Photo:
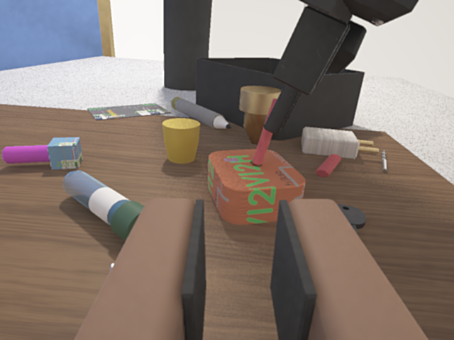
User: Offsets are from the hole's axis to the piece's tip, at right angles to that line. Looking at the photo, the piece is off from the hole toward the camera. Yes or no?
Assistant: Yes

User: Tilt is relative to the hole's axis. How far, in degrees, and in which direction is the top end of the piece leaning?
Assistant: 12° to the right

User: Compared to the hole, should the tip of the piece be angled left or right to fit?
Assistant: Right.

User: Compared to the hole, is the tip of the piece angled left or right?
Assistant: Left.

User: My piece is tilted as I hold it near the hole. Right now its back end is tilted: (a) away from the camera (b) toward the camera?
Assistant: a

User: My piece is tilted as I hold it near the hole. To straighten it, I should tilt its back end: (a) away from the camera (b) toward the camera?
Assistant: b
